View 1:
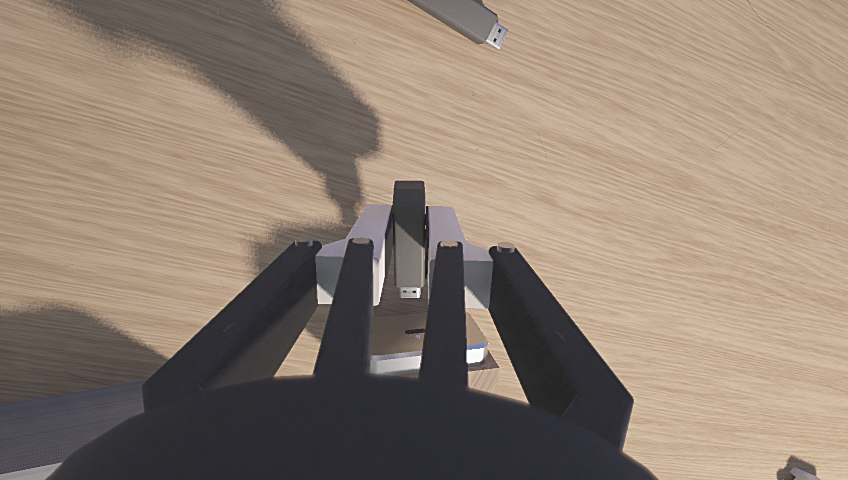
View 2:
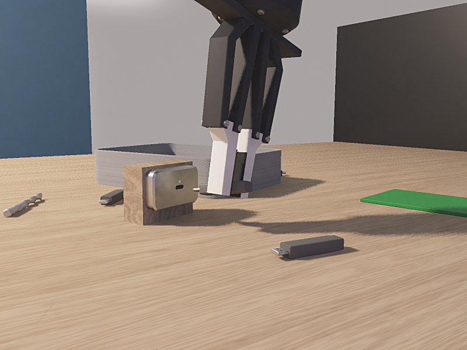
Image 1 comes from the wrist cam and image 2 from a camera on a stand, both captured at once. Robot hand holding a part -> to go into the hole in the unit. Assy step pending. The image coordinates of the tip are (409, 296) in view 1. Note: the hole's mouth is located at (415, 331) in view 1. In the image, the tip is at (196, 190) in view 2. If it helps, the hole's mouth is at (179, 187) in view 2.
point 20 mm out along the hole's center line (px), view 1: (416, 286)
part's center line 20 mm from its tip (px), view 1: (409, 252)
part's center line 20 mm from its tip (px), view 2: (217, 188)
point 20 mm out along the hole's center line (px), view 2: (198, 189)
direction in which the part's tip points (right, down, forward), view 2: [-0.82, 0.08, 0.57]
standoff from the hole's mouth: 15.2 mm
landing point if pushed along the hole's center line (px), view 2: (181, 188)
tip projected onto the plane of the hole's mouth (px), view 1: (408, 330)

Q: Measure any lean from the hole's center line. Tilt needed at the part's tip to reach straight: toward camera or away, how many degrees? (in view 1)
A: Toward, 10°

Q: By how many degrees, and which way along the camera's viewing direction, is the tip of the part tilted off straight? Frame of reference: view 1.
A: 10° away from the camera

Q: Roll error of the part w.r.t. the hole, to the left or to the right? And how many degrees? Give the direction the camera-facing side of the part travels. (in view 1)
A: 14 degrees left

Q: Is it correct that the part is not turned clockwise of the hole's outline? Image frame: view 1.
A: No

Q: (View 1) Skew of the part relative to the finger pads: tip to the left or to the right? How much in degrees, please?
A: 1 degree right

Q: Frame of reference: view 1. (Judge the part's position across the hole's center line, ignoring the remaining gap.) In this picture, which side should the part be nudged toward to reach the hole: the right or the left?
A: It should be nudged toward the right.

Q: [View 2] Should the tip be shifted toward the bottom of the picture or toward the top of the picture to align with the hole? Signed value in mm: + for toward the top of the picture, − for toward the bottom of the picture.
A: +0.6

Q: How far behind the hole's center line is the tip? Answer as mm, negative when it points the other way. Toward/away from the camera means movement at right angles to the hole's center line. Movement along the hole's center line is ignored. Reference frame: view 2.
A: +2.7

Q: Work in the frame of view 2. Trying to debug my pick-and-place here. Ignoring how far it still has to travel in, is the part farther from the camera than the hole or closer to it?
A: Farther
